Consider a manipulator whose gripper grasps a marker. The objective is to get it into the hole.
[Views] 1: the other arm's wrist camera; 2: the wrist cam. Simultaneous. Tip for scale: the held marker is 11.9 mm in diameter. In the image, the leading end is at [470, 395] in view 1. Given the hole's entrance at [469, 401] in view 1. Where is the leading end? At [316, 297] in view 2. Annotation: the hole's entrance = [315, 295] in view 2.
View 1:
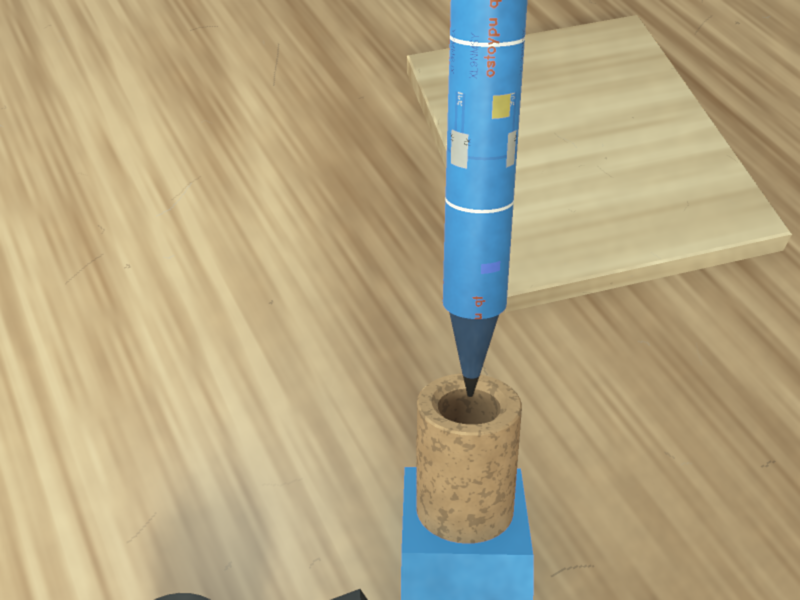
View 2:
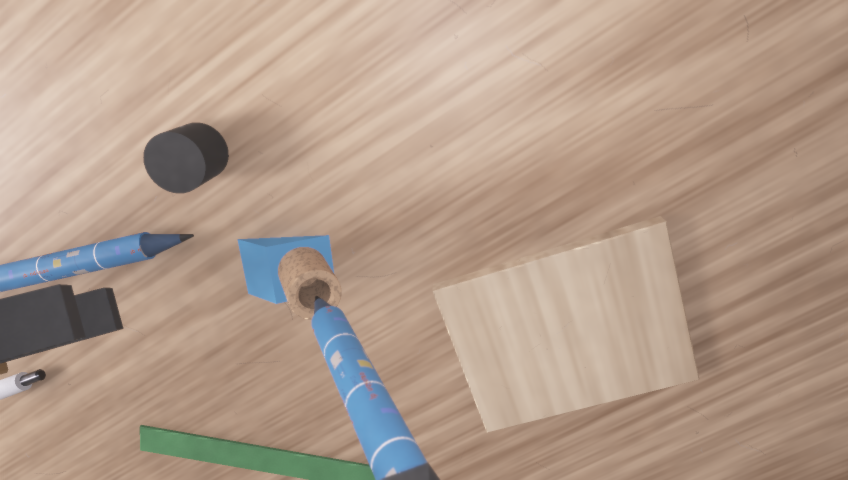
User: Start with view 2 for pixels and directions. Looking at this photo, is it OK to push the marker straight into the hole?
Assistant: Yes. It's lined up and straight, so guide it straight in.
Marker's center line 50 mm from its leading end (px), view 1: [481, 152]
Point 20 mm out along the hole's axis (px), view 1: [473, 313]
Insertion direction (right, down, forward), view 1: [0.00, 0.88, 0.48]
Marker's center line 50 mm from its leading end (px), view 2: [349, 364]
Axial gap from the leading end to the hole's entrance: 1.4 mm
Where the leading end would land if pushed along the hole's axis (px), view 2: [315, 295]
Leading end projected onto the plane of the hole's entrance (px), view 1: [469, 400]
